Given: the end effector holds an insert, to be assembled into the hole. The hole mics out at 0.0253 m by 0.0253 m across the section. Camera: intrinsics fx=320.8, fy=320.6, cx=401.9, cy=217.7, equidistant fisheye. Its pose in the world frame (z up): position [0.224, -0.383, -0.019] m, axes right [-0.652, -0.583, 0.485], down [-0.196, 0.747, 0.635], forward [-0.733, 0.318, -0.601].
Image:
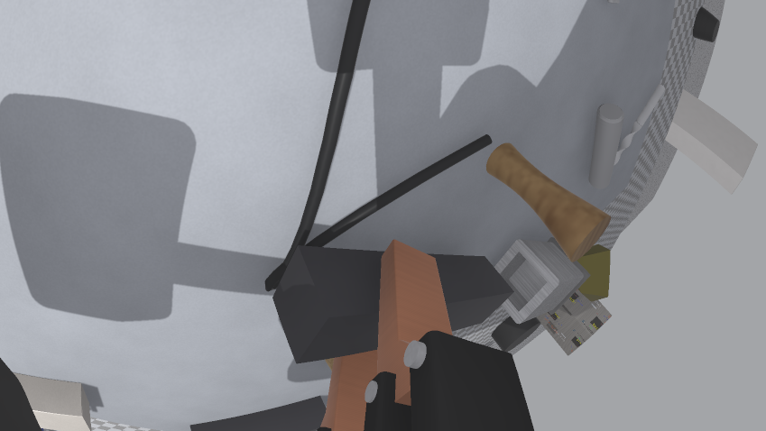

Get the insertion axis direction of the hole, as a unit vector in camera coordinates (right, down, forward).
[0.72, 0.09, 0.68]
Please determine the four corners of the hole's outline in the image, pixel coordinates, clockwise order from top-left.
[518, 251], [547, 282], [518, 312], [493, 281]
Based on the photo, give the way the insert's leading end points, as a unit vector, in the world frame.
[-1.00, -0.09, -0.02]
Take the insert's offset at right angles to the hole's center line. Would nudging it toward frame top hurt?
No
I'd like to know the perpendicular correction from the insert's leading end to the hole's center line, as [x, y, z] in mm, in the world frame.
[0.2, -1.6, -0.3]
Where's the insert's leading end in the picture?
[483, 289]
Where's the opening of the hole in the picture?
[519, 281]
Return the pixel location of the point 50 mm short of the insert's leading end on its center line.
[416, 297]
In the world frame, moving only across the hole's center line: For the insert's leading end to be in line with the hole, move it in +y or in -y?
-y
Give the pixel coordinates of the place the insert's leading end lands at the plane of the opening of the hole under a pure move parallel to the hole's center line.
[517, 284]
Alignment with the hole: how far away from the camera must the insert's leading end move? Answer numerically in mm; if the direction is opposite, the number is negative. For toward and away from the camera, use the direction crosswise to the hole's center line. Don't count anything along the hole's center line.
-1.2
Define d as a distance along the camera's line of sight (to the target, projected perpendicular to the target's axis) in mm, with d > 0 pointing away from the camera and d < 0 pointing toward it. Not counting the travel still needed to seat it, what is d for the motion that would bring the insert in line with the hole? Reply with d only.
-1.2
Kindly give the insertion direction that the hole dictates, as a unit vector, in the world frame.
[-0.99, -0.13, 0.00]
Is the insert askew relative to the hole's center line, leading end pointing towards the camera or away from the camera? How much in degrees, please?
away, 2°
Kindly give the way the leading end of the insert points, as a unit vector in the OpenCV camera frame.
[0.69, 0.12, 0.71]
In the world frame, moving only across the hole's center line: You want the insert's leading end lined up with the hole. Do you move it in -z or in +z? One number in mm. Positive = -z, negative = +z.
0.3
